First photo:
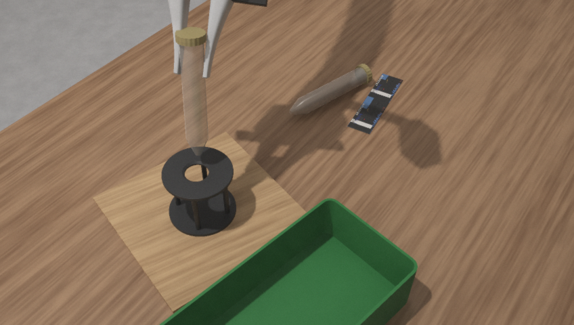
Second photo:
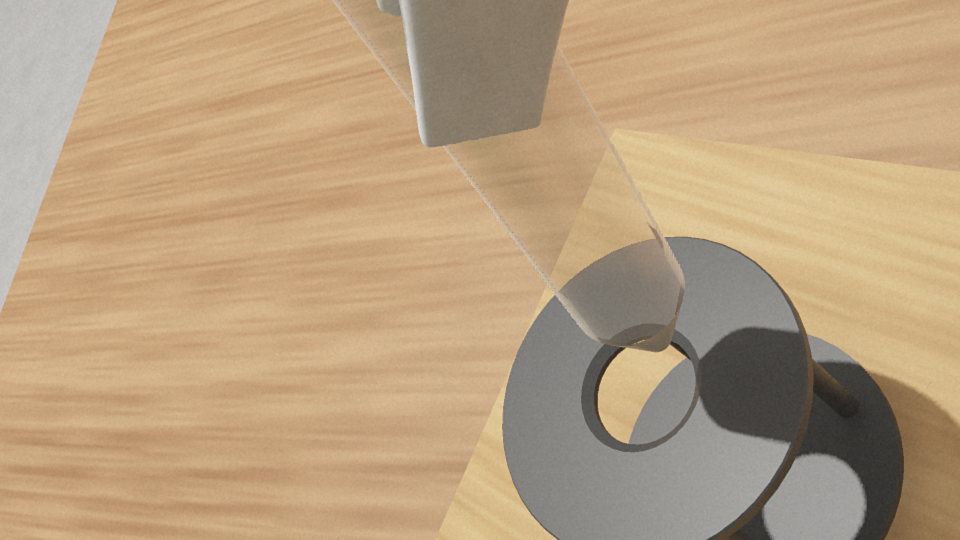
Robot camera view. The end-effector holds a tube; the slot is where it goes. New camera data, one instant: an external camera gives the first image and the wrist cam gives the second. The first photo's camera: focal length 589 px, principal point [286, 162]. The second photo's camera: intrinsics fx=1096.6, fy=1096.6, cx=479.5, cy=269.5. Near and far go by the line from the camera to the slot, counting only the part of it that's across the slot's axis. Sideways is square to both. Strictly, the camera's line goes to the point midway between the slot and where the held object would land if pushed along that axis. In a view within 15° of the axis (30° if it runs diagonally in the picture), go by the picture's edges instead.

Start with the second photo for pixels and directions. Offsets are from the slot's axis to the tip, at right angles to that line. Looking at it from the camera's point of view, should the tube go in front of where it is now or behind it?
behind
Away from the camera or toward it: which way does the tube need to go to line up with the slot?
away
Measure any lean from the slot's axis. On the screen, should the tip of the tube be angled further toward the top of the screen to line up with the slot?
Yes
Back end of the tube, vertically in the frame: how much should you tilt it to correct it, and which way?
10°, down
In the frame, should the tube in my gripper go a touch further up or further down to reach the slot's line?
down
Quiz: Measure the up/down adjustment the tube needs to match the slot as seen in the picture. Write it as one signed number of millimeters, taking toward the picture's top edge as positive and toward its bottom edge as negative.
-9.0 mm
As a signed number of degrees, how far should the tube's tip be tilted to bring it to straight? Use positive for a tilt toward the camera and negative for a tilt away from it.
+5°
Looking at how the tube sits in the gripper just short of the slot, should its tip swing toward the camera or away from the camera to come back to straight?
Its tip should swing 5° toward the camera.
